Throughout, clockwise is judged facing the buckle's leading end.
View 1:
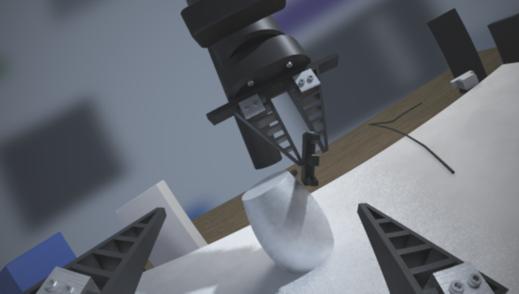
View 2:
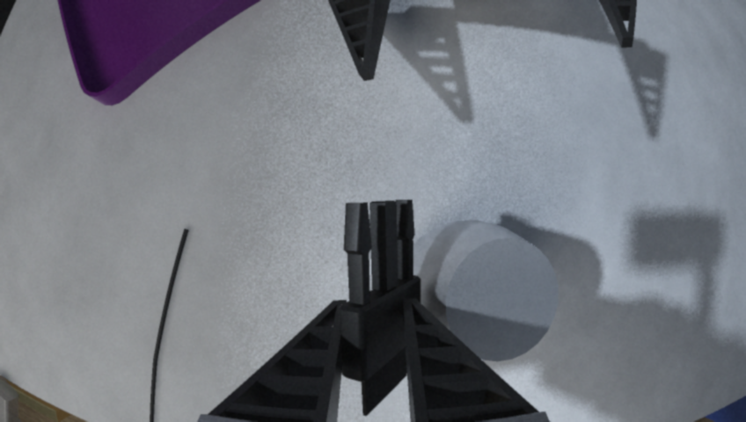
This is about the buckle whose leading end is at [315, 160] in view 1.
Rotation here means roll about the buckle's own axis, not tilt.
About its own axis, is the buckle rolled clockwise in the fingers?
yes
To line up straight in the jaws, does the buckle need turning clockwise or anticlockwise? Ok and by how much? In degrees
anticlockwise, 28 degrees
